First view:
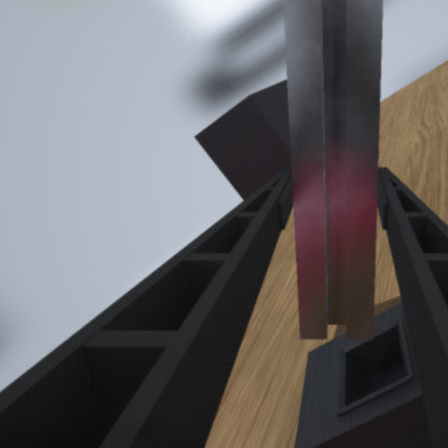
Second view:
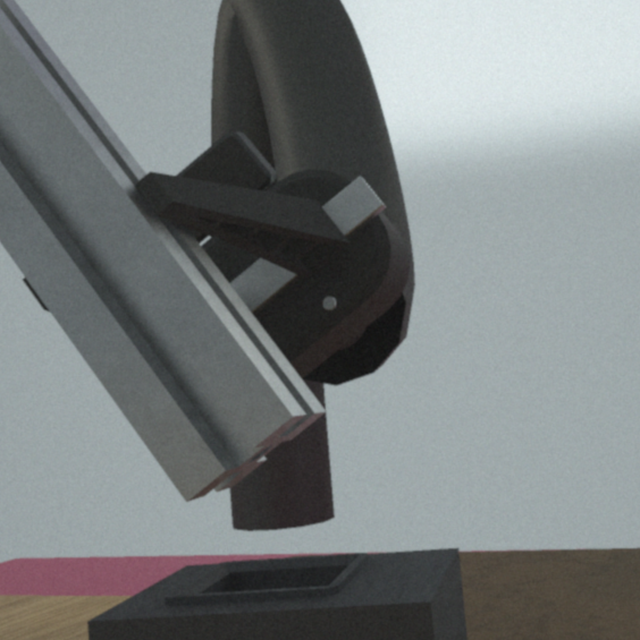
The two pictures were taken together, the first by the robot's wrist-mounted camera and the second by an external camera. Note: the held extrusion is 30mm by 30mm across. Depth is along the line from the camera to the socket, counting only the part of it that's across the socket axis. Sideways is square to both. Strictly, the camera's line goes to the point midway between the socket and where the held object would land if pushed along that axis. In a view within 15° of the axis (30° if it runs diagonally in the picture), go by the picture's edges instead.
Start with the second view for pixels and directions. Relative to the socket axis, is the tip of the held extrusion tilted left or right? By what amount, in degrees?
31° right
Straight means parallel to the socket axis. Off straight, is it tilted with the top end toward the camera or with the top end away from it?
Top away
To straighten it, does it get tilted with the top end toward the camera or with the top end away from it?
Top toward
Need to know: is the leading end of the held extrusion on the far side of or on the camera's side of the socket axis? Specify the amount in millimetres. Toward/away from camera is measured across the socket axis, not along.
2 mm to the camera's side
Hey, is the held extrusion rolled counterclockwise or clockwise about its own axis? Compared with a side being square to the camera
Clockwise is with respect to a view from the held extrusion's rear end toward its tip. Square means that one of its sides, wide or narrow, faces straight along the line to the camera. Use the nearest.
clockwise
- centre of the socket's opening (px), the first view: (370, 360)
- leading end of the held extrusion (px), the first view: (337, 314)
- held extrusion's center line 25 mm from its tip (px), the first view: (337, 265)
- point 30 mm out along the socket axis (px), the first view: (334, 313)
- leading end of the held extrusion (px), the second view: (260, 454)
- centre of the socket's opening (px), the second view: (272, 573)
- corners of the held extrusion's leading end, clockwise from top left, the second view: (186, 502), (293, 416), (326, 411), (232, 487)
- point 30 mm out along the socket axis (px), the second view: (261, 442)
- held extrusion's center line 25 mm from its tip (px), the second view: (197, 368)
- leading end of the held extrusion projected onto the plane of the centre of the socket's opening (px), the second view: (270, 575)
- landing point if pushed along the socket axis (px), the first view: (369, 356)
